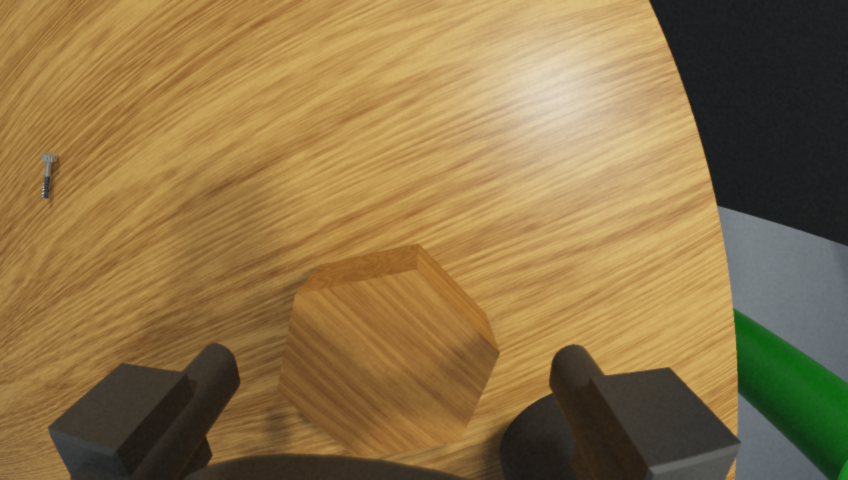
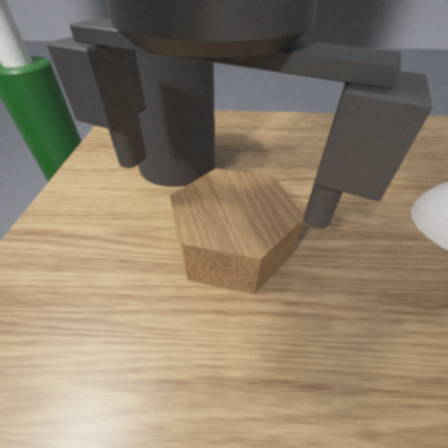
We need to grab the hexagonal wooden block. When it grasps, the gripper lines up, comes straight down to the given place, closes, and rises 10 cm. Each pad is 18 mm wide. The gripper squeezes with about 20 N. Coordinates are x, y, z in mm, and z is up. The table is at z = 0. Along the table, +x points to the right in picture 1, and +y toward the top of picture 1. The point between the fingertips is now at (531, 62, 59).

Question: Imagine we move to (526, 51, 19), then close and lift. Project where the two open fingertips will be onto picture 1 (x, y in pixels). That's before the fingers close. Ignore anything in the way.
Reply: (272, 342) and (506, 343)

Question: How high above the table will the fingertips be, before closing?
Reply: 19 mm

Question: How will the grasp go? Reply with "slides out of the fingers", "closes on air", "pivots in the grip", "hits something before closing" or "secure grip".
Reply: secure grip

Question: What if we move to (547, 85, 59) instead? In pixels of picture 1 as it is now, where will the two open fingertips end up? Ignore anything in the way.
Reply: (278, 300) and (610, 295)
